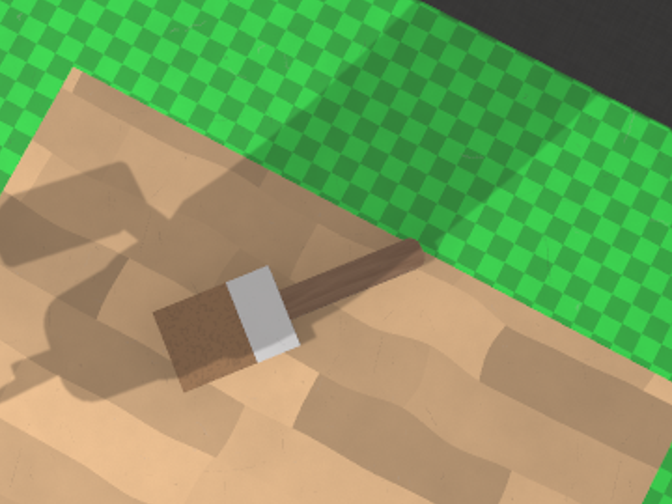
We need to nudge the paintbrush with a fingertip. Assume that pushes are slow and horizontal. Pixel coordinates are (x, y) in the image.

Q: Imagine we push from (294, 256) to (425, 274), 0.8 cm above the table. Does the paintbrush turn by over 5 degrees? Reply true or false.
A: true
